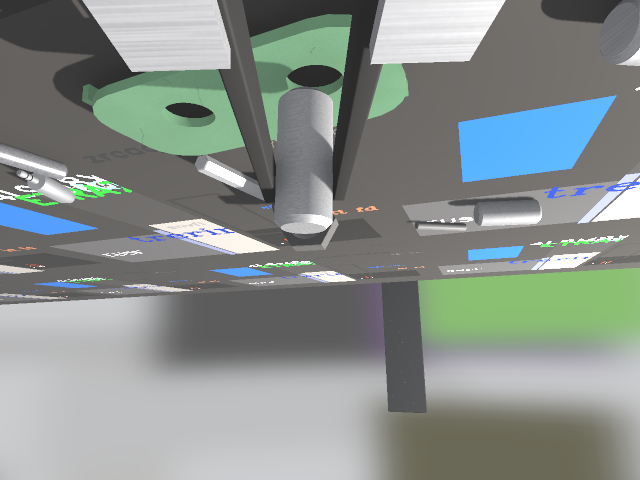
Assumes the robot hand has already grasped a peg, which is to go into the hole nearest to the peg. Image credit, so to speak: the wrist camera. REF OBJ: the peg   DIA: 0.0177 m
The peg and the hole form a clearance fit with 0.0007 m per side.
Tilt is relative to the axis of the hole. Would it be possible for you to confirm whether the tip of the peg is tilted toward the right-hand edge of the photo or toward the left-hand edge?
It is tilted toward the right-hand edge.
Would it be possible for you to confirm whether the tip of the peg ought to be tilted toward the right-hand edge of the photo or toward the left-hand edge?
It ought to be tilted toward the left-hand edge.
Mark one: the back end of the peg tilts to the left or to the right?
left
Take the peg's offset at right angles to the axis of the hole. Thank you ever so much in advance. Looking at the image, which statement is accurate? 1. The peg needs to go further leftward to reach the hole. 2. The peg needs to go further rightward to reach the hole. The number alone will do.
2
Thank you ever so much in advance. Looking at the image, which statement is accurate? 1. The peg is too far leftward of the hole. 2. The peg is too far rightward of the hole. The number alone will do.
1
